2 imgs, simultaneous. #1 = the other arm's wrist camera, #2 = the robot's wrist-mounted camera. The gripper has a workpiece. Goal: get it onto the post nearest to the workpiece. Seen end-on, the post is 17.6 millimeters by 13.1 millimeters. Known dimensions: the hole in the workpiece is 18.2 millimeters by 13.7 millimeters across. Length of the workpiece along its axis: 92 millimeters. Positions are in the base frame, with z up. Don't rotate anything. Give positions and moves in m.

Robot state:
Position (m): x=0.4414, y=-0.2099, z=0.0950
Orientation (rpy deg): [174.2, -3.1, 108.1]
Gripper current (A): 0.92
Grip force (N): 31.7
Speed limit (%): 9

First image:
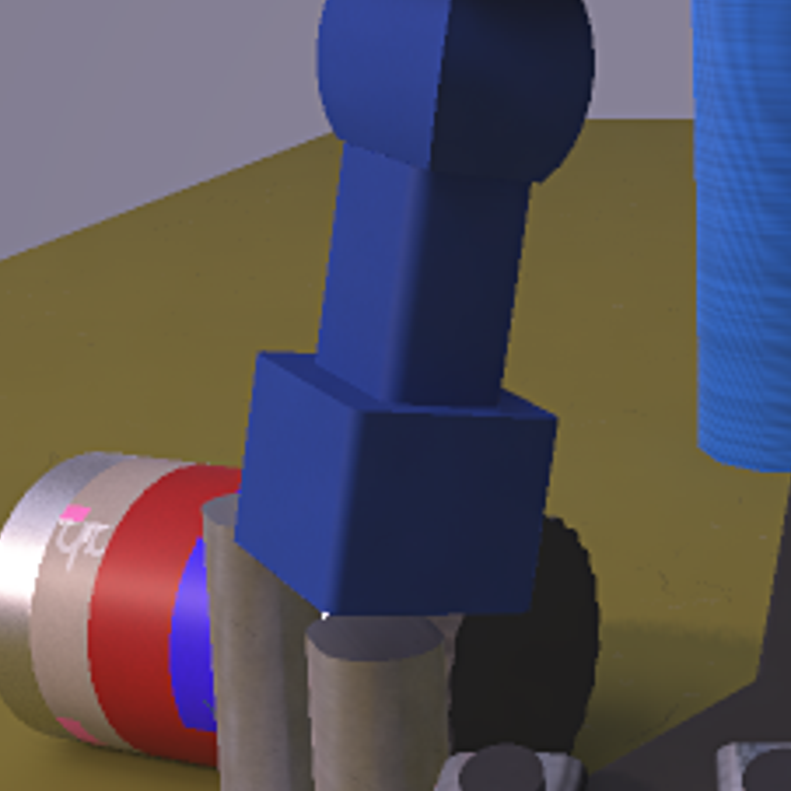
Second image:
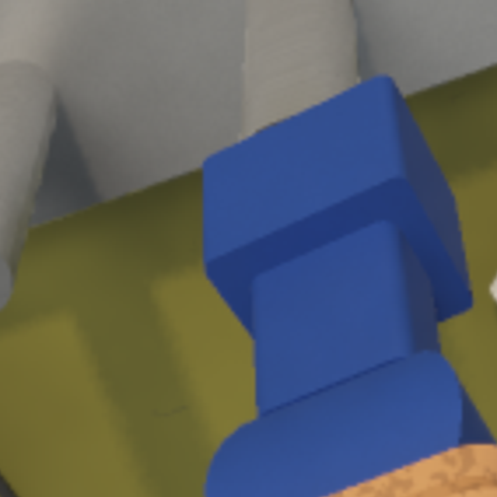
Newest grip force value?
31.7 N
